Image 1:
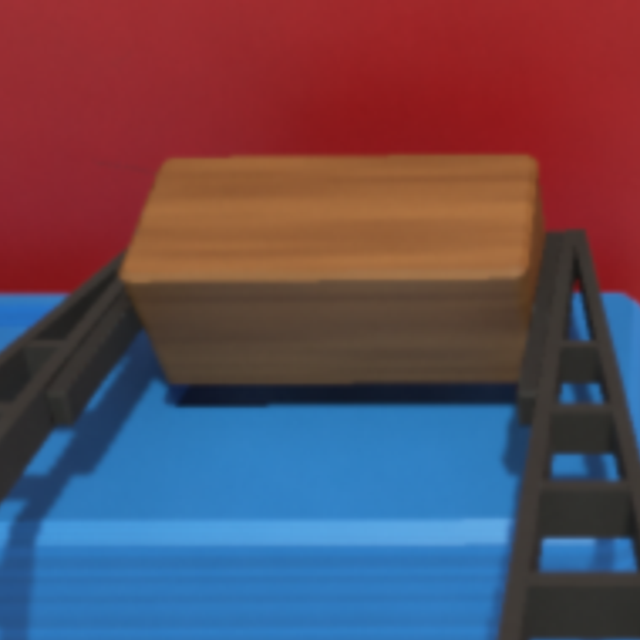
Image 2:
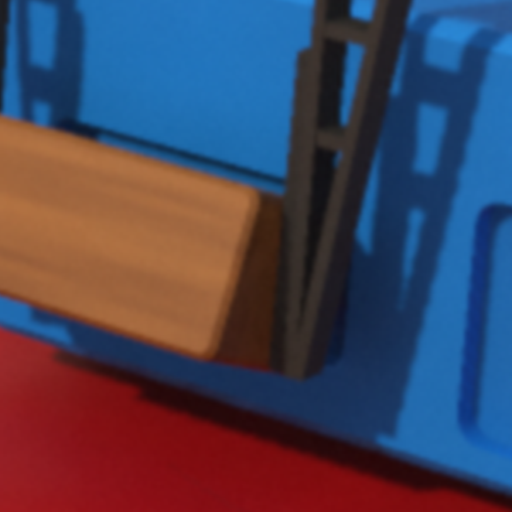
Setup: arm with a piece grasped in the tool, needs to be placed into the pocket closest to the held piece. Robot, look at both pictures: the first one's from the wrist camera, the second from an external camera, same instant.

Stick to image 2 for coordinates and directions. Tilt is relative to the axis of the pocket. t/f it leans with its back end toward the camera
true

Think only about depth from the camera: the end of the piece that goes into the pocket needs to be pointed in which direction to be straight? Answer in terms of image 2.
Toward the camera

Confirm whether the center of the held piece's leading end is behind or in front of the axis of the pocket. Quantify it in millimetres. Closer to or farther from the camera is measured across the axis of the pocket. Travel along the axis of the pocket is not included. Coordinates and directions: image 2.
0 mm

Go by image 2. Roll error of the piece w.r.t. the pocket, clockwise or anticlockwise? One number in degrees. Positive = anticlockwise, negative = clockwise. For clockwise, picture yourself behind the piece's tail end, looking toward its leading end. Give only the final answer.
-0.4

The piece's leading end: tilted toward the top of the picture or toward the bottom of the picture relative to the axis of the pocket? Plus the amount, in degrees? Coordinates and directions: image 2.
16.9° down

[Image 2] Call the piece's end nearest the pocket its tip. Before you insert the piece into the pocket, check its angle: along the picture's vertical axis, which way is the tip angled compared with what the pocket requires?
Down
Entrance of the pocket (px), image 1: [368, 360]
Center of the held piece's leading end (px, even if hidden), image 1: [364, 323]
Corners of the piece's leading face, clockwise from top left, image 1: [208, 270], [544, 266], [534, 380], [171, 383]
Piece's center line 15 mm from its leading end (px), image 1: [343, 241]
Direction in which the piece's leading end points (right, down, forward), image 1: [0.01, 0.70, 0.72]
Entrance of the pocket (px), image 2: [194, 239]
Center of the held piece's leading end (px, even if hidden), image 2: [167, 249]
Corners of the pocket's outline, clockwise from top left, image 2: [54, 114], [357, 198], [341, 370], [42, 276]
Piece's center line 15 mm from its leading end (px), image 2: [101, 234]
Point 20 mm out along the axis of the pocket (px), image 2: [94, 273]
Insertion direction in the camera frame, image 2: [0.52, -0.07, 0.85]
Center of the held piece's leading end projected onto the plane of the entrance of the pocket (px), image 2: [194, 240]
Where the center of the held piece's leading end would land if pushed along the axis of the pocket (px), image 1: [369, 359]

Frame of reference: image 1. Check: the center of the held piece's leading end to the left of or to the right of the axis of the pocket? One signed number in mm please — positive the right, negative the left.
0
